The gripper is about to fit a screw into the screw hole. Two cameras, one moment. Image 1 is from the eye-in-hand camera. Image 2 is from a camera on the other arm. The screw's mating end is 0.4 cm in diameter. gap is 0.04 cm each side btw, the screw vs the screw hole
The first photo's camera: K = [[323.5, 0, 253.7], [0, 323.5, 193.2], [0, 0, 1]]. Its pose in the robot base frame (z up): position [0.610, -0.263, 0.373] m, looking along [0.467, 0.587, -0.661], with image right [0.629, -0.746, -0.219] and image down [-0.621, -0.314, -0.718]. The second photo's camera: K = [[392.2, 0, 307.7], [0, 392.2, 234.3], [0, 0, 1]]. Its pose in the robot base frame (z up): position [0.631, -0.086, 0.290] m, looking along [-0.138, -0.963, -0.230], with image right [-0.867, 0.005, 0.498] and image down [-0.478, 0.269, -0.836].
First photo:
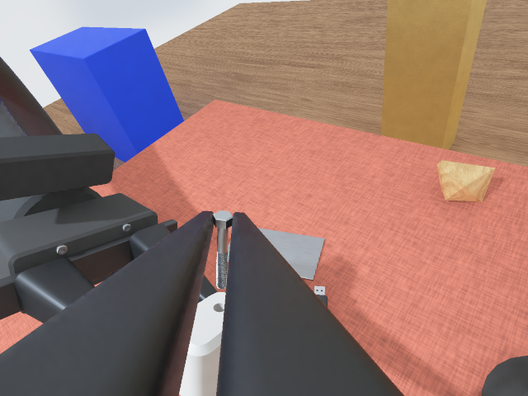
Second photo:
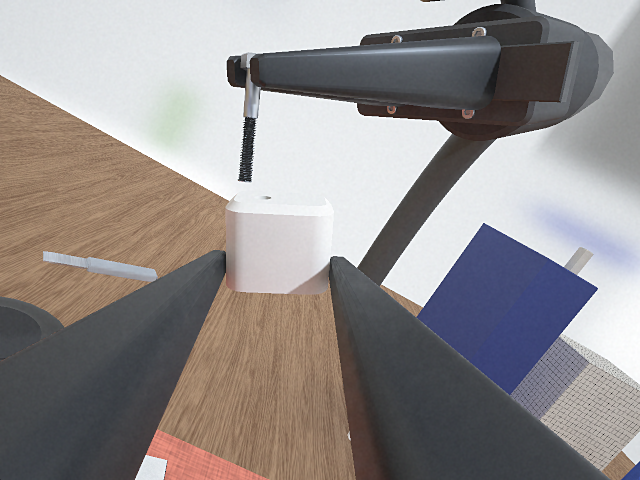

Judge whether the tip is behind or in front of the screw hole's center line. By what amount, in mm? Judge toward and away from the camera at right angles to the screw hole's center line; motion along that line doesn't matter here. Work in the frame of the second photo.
4 mm in front

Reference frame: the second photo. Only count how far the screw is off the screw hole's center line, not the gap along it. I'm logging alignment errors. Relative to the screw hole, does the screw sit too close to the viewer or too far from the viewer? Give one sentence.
It sits too close to the viewer.

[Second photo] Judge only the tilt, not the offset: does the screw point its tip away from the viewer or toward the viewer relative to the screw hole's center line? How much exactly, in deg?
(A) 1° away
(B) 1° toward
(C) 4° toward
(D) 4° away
C

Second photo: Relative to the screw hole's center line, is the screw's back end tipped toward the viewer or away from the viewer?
away

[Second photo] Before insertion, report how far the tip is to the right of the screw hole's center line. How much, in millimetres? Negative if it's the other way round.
-5

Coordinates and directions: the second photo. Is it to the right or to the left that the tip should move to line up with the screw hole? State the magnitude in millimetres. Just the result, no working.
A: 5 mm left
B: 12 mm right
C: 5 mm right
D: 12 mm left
C
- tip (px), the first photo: (221, 285)
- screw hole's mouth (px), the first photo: (219, 307)
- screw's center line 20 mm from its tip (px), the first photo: (222, 242)
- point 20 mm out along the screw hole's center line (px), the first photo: (220, 261)
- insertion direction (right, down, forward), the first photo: [-0.06, 0.93, 0.36]
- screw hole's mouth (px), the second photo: (263, 197)
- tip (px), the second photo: (244, 181)
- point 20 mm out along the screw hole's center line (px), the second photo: (264, 124)
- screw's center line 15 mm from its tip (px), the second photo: (249, 123)
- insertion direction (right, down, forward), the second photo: [-0.06, 0.95, 0.30]
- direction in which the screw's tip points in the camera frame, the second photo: [-0.13, 0.96, 0.23]
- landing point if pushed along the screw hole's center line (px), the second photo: (244, 199)
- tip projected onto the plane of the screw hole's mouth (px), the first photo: (221, 296)

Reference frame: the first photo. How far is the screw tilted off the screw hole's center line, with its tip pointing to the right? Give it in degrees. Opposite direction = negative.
0

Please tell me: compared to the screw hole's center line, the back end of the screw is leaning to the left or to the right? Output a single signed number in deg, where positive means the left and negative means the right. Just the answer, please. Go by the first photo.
0

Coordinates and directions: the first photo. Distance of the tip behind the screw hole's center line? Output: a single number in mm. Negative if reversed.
6

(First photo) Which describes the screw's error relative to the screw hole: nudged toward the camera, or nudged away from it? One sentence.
It's nudged away from the camera.
